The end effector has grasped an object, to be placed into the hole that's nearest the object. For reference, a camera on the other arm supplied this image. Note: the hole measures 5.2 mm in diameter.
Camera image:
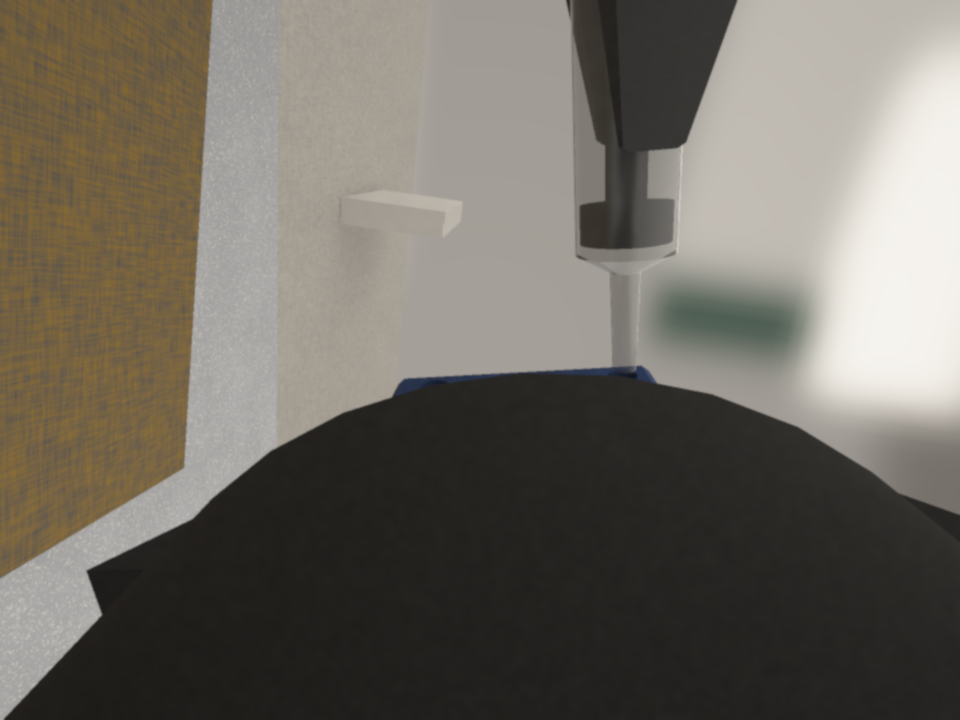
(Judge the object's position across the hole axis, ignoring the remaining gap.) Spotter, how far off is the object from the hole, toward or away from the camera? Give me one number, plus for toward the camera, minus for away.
+3.0 mm
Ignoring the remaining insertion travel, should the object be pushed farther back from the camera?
Yes.
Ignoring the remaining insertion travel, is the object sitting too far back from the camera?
No.
